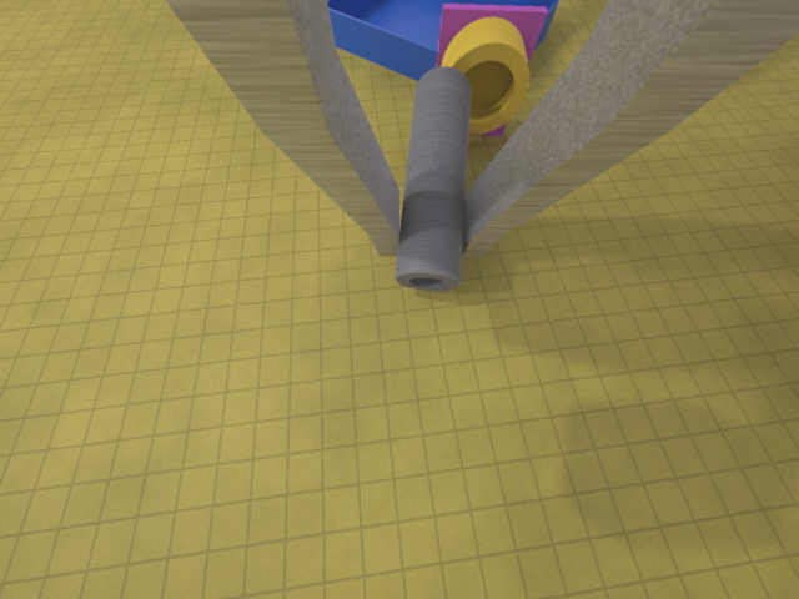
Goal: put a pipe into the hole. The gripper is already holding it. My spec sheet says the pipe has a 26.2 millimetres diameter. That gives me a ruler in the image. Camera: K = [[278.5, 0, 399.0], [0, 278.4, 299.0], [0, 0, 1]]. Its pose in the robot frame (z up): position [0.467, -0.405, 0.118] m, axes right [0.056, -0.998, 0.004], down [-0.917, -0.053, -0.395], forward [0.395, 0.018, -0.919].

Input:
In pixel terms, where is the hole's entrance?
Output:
(483, 94)
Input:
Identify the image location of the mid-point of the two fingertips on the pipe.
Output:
(429, 235)
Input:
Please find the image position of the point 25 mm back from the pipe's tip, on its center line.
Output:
(438, 140)
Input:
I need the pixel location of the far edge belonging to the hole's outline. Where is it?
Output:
(483, 122)
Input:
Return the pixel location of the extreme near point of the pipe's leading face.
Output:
(438, 67)
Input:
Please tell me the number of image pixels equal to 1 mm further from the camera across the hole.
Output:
2.2
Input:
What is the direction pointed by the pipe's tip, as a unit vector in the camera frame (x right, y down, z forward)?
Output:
[0.10, -0.97, 0.21]
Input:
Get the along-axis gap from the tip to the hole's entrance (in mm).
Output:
3 mm
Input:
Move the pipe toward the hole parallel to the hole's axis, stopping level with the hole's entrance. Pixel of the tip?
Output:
(442, 91)
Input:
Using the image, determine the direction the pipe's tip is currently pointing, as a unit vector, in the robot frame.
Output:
[0.98, -0.05, 0.19]
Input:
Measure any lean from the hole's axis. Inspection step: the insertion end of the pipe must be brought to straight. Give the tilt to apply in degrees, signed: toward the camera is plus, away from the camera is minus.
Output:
-10°
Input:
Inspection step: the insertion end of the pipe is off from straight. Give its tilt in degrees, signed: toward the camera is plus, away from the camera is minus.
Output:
10°
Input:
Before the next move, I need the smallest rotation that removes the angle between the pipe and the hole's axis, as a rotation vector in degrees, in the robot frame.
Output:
[0, 11, 3]
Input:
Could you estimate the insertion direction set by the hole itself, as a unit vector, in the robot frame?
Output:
[1.00, 0.00, 0.00]
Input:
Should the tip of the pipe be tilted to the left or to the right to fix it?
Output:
The tip should be tilted to the left.
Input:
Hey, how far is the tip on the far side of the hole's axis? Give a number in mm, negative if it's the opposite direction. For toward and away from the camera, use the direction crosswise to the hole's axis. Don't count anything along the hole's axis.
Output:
-6
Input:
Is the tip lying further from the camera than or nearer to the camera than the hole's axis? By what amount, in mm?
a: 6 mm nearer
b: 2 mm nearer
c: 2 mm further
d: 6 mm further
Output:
a
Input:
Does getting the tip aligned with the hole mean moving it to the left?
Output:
no
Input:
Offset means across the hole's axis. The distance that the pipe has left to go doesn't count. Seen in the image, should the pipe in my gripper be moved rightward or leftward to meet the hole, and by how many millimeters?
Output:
Rightward, 19 mm
